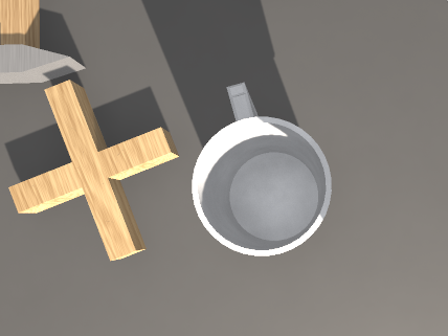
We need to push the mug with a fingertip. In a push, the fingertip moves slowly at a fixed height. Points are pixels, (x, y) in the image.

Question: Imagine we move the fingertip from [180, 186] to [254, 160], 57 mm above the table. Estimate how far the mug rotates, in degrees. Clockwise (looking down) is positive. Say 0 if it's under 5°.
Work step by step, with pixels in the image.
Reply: In the image, it goes mostly right.
The center of mass is at [268, 185].
The push's line passes above the center of mass.
Pushing right, above the center of mass, turns it clockwise.
Answer: 35
